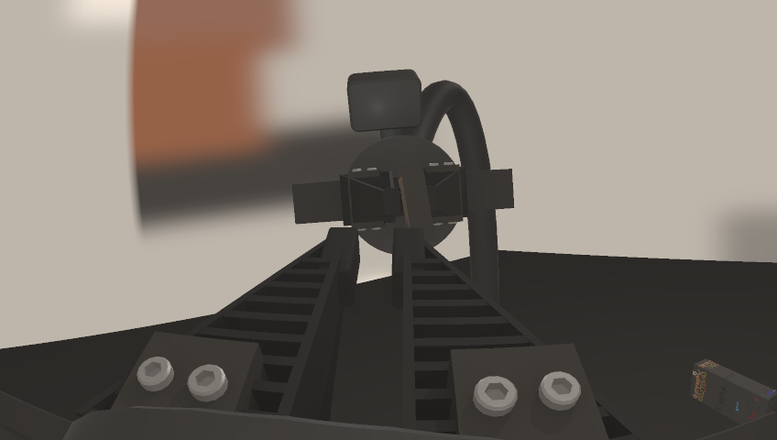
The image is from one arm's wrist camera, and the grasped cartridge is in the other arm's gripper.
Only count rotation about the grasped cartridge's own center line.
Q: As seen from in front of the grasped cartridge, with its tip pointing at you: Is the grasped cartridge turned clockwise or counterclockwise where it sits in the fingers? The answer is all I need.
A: Counterclockwise
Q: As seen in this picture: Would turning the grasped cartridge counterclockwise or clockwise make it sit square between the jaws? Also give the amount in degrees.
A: 6° clockwise
